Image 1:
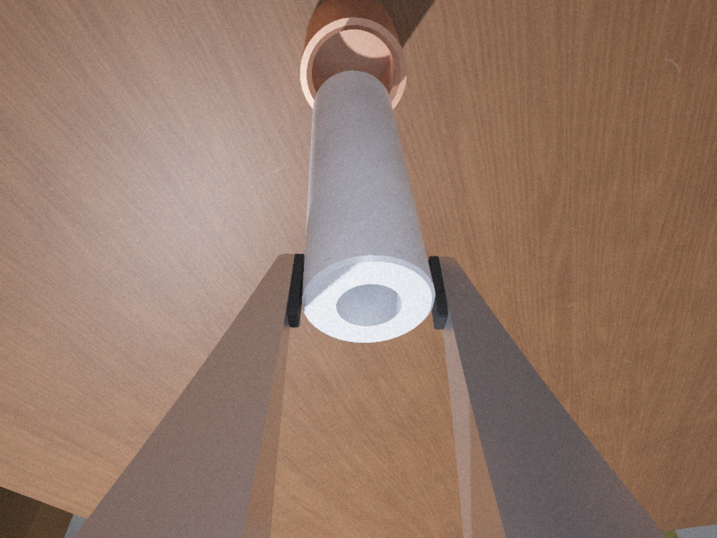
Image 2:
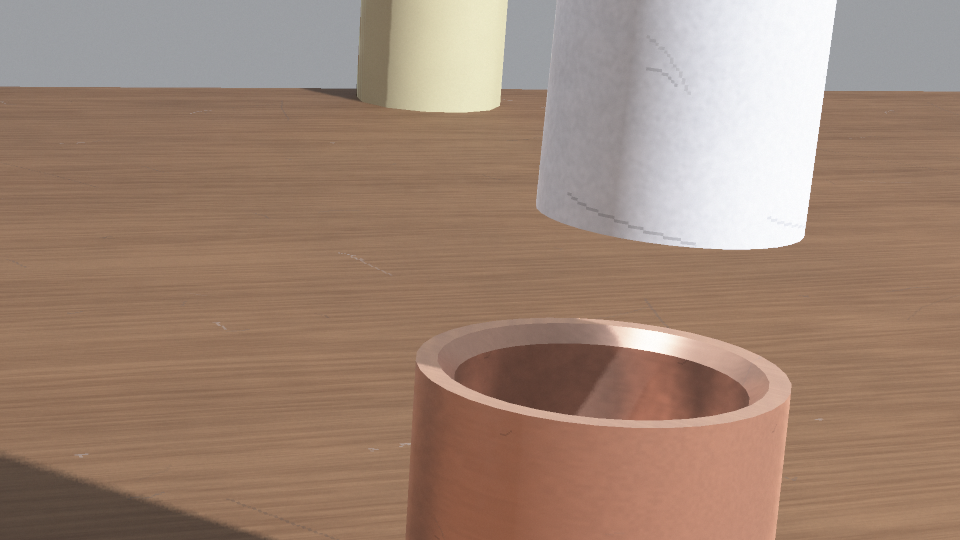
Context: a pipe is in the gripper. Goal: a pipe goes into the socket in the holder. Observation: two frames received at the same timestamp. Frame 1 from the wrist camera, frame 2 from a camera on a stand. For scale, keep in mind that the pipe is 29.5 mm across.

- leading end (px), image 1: [352, 111]
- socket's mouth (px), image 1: [353, 77]
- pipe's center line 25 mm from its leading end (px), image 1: [355, 145]
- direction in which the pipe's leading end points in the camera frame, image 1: [-0.05, -0.71, 0.70]
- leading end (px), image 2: [669, 218]
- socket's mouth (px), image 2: [602, 367]
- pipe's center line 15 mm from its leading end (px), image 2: [685, 82]
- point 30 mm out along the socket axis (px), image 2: [624, 102]
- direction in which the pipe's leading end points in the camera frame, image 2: [-0.09, 0.97, 0.23]
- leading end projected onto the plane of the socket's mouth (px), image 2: [655, 372]
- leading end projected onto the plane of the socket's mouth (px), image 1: [351, 92]

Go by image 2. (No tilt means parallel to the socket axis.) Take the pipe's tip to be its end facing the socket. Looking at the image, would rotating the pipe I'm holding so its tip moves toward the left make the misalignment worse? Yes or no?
Yes

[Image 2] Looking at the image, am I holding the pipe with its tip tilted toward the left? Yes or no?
Yes

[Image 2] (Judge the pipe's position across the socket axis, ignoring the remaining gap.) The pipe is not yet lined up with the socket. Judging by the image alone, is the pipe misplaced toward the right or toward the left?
Toward the right

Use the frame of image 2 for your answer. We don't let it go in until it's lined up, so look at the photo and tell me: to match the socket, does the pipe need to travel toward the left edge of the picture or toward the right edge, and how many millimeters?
Toward the left edge, 5.9 mm

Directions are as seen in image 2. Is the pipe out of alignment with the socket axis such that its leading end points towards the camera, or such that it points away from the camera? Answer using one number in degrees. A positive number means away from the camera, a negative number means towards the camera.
-0.7

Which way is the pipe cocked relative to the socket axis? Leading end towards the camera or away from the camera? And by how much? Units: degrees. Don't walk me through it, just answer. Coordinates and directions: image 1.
1.8° towards
